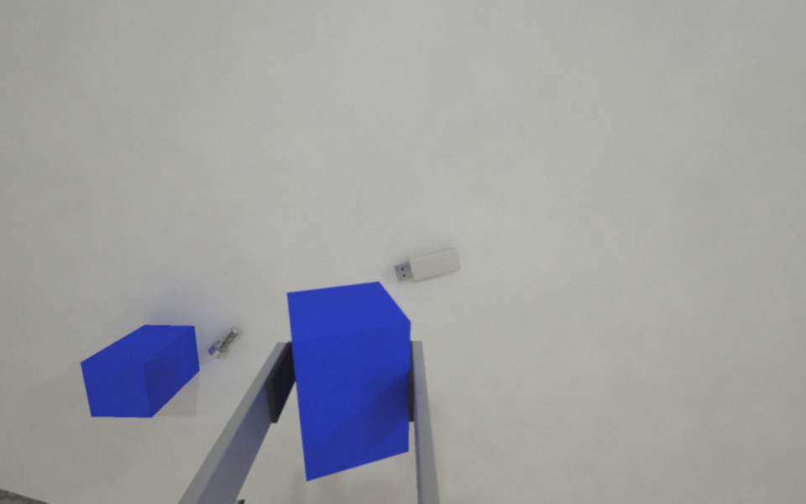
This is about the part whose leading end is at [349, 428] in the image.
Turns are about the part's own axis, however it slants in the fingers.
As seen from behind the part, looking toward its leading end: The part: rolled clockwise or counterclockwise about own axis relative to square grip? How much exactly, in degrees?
Counterclockwise, 19°
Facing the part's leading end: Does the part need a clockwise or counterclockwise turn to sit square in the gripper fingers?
Counterclockwise
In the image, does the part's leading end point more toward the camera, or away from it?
Away
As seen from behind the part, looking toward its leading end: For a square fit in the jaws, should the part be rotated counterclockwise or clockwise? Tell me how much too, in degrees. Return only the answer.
Clockwise, 19°
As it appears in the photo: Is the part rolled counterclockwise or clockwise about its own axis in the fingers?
Counterclockwise
